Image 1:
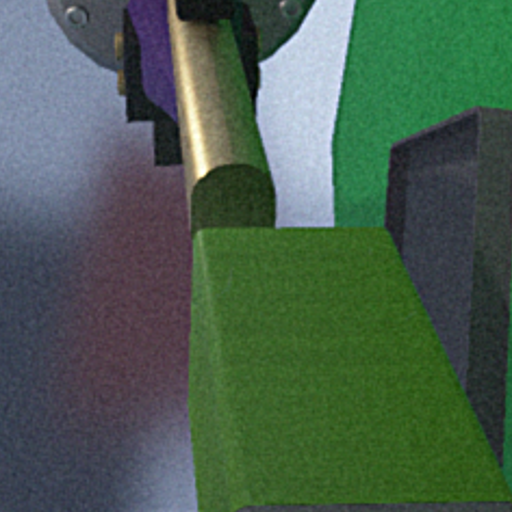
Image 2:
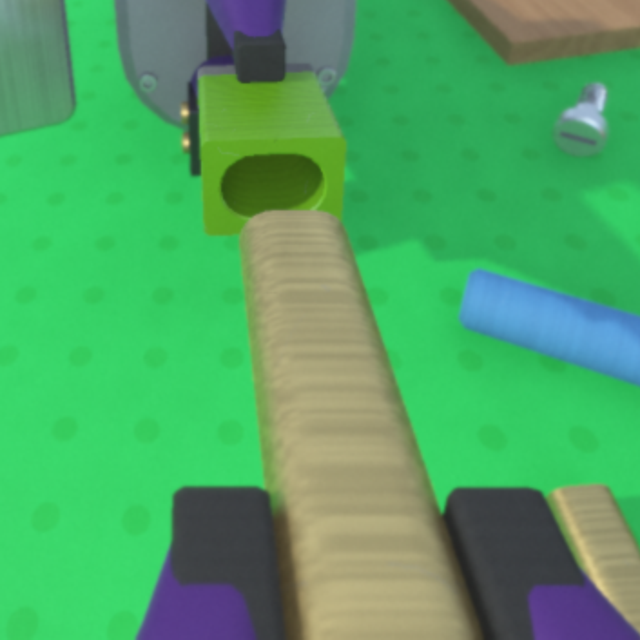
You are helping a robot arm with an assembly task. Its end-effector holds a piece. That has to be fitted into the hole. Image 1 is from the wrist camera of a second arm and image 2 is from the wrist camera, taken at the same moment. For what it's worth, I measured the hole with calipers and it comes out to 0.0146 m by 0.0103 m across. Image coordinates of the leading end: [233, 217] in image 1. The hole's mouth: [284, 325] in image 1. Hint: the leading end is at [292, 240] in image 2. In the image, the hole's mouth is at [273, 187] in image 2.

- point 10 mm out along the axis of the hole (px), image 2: [282, 228]
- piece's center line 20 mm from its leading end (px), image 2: [321, 369]
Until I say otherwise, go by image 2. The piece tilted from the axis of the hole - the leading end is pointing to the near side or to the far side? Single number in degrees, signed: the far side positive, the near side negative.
-0.6
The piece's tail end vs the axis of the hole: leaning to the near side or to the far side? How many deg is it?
0.6° to the far side
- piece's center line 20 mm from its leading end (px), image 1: [214, 117]
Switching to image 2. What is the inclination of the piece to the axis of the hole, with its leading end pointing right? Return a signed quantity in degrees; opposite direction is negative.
0.6
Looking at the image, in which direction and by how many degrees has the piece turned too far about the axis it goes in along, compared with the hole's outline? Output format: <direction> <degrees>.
clockwise 2.6
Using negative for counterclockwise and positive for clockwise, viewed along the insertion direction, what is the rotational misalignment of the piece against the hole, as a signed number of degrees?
+2.6°
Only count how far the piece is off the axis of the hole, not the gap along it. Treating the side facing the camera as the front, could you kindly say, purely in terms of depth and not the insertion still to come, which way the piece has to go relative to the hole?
Toward the back
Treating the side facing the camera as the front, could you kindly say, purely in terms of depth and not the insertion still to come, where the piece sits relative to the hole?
In front of it
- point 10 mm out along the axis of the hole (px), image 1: [264, 248]
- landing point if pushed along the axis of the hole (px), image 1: [257, 331]
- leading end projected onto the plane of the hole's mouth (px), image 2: [277, 174]
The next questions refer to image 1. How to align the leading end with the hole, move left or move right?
right
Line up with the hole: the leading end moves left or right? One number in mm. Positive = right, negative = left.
2.3
